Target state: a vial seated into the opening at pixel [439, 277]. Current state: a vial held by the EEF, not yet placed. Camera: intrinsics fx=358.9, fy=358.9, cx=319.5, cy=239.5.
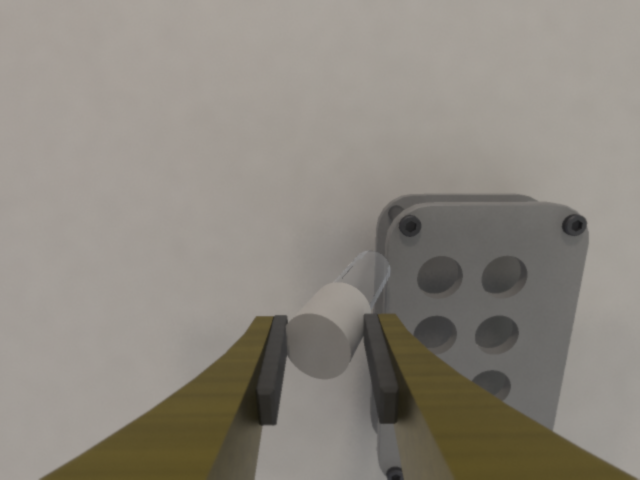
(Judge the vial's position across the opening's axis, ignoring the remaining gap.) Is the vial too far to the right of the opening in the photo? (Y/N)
N
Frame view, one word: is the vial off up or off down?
up
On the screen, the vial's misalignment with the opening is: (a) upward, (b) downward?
(a) upward
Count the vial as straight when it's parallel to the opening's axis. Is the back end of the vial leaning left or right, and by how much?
Left, 21.0°
